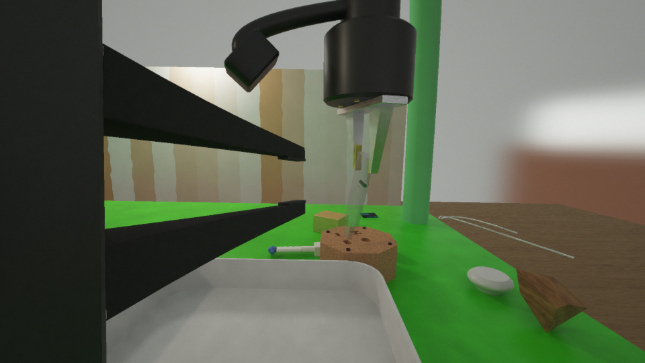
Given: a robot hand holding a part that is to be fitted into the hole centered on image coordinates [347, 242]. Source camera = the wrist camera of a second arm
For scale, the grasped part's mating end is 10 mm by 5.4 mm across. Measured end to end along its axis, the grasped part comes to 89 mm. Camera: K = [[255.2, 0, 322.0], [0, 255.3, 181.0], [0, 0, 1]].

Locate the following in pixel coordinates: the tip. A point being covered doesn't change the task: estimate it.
[347, 236]

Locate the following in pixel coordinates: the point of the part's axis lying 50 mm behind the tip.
[357, 193]

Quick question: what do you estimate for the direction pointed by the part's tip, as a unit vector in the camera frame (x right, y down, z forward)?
[-0.15, 0.92, 0.36]

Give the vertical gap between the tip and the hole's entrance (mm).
11.6 mm

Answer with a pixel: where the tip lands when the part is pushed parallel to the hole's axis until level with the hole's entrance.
[347, 247]

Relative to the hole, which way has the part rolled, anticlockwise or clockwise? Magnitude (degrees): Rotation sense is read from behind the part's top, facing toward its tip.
Unclear from this view: probably between 17° clockwise and 32° anticlockwise. I'd look again from closer, or from another side.

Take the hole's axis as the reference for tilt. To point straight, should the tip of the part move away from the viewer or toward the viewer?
toward

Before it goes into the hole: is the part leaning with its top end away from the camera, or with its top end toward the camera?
toward

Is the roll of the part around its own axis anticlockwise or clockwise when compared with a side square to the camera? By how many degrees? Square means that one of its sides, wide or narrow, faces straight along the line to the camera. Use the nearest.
Can't tell exactly from this view: somewhere between 18° anticlockwise and 66° anticlockwise. I'd look again from closer, or from another side.

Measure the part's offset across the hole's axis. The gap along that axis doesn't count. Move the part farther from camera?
Yes

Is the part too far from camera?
No

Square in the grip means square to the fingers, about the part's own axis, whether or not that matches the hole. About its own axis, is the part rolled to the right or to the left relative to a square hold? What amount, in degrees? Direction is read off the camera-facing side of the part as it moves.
Unclear from this view: probably between 7° left and 41° right. I'd look again from closer, or from another side.
